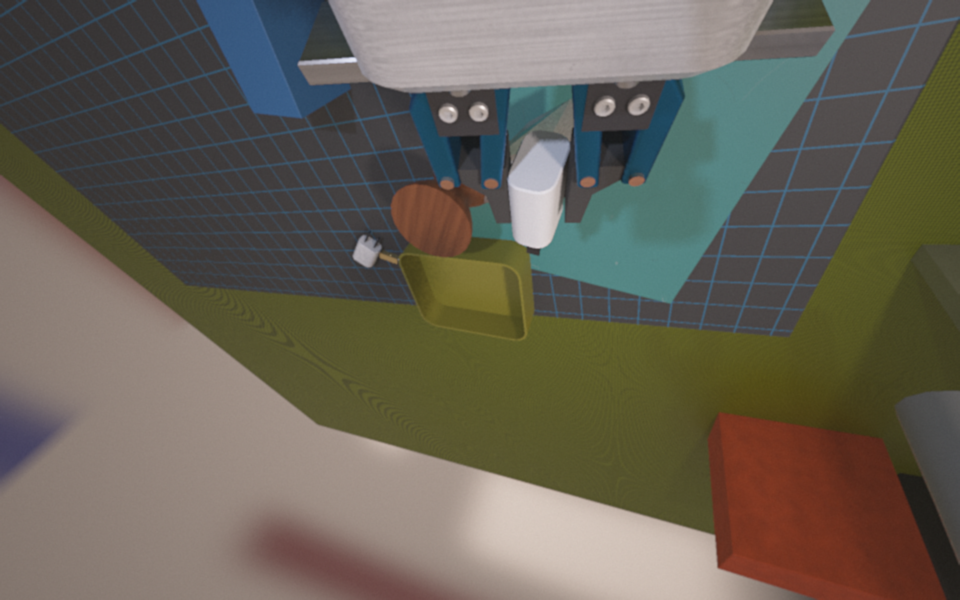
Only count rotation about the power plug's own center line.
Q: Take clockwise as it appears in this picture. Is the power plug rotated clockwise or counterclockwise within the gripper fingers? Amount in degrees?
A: Clockwise, 17°
